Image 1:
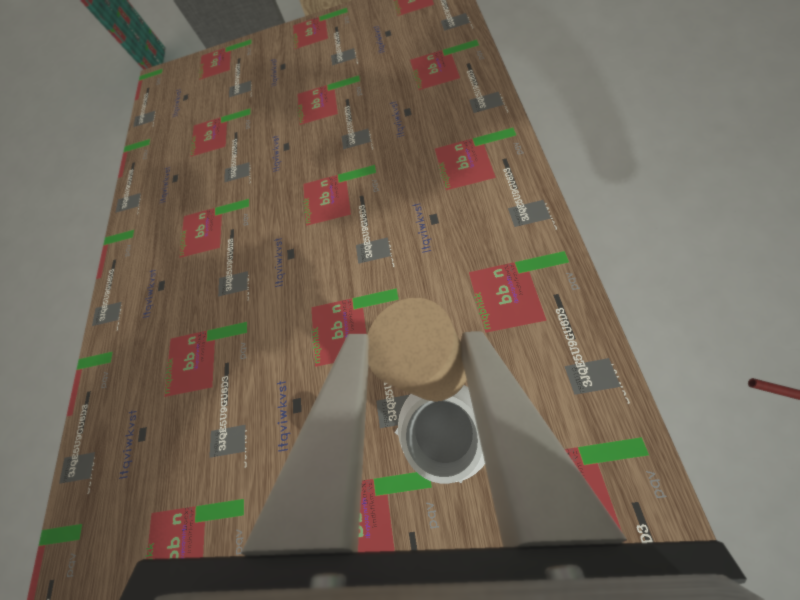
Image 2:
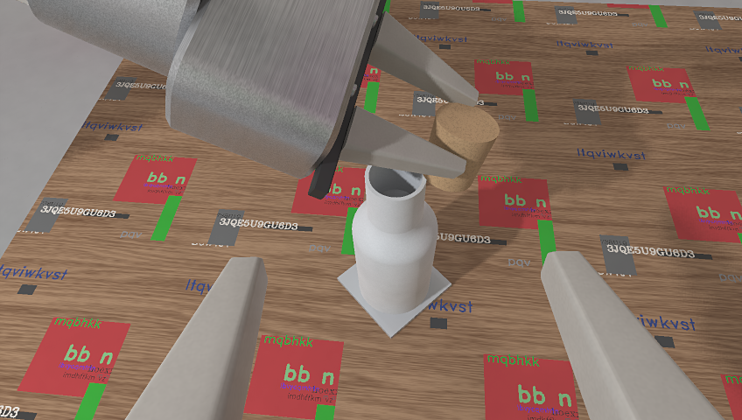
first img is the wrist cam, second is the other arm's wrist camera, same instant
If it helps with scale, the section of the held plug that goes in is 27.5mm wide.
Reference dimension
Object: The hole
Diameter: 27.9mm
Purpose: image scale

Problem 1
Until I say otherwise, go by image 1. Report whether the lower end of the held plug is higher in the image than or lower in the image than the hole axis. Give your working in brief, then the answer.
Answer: Leading end at (435, 367), hole at (441, 436)
Gap along the axis ≈ 8.5 mm
Pushed straight in, it lands at (436, 370)
Its miss has a component of 66.8 px toward the top of the picture
Scale that way ≈ 2.59 px/mm
Offset = 66.8 / 2.59 = 25.8 mm
=> Higher

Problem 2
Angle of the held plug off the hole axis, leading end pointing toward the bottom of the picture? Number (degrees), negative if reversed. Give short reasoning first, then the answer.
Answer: Leading end at (435, 367)
30 mm back along its center line: (408, 340)
If it were straight, that would be at (430, 354)
The difference has a component of 15.4 px toward the top of the picture
At about 3.25 px/mm, that's 15.4 / 3.25 = 4.7 mm
Its tail end leans asin(4.7 / 30) = 9° that way, so its leading end points toward the bottom of the picture
=> 9

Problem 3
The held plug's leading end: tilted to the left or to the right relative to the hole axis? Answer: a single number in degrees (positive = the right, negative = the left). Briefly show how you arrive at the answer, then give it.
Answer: Leading end at (435, 367)
30 mm back along its center line: (408, 340)
If it were straight, that would be at (430, 354)
The difference has a component of 22.0 px to the left
At about 3.26 px/mm, that's 22.0 / 3.26 = 6.7 mm
Its tail end leans asin(6.7 / 30) = 13° that way, so its leading end points to the right
=> 13
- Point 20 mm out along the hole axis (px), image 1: (438, 442)
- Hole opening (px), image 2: (395, 175)
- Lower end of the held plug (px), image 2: (447, 173)
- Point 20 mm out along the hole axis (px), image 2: (396, 149)
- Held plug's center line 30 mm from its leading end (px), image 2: (467, 123)
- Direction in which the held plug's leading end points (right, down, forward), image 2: [-0.19, 0.68, 0.71]
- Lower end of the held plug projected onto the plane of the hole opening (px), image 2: (445, 184)

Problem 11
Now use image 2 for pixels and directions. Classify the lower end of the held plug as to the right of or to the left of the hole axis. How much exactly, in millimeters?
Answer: Right, 25.6 mm

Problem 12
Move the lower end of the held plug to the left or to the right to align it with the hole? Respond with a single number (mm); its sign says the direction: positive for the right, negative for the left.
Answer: -25.6
